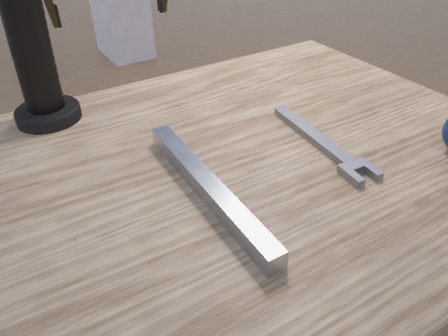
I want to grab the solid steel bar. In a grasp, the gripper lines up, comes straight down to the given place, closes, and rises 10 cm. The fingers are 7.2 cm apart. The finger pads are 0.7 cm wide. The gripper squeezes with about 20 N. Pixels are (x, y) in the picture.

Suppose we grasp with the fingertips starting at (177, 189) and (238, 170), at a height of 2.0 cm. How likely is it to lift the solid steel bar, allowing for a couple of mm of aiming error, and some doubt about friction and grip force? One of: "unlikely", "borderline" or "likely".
borderline
